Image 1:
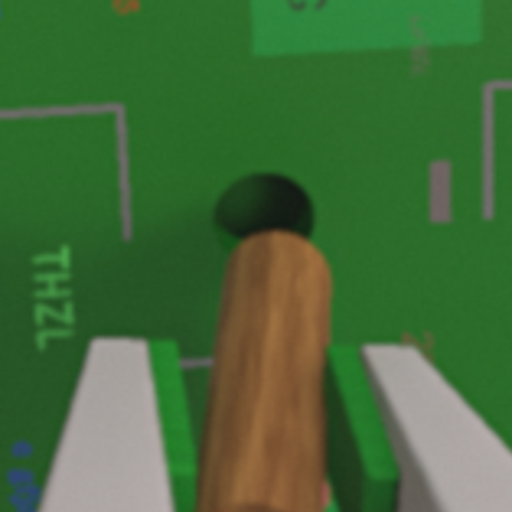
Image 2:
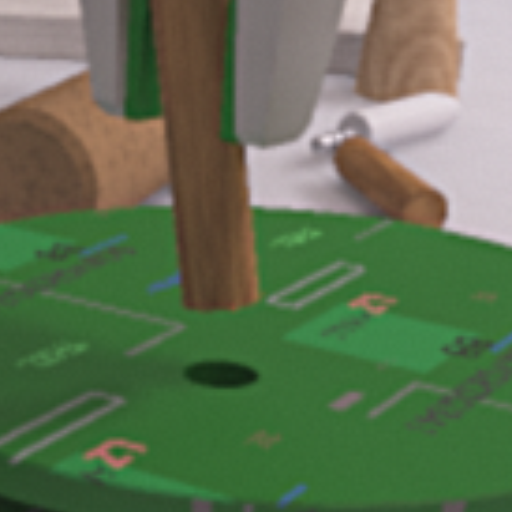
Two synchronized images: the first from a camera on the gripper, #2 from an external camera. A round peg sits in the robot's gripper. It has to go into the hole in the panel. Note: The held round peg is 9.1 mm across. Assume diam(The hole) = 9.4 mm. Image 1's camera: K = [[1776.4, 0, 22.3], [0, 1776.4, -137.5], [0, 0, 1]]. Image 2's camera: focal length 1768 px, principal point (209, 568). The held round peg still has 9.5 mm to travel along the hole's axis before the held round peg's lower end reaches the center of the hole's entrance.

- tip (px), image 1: (277, 280)
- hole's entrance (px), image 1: (264, 219)
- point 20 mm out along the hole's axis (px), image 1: (294, 331)
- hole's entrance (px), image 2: (221, 374)
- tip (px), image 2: (220, 301)
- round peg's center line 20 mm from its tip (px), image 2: (204, 129)
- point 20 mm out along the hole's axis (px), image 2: (230, 212)
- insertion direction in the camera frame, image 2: [-0.05, 0.89, 0.46]
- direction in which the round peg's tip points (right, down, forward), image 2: [0.09, 0.92, 0.37]
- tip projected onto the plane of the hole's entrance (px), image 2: (216, 376)
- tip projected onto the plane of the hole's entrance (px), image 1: (263, 229)
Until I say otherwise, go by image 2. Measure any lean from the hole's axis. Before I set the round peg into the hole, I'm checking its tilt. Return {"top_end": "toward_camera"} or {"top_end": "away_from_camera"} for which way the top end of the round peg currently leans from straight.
{"top_end": "away_from_camera"}
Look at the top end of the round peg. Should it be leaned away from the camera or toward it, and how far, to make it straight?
Toward the camera, 5 degrees
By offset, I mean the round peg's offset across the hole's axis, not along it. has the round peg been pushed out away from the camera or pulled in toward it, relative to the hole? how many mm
pulled in toward the camera, 0.9 mm
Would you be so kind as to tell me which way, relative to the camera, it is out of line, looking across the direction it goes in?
Toward the camera
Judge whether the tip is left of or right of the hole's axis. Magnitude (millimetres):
left, 0.6 mm
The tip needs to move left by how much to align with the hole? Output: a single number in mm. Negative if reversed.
-0.6
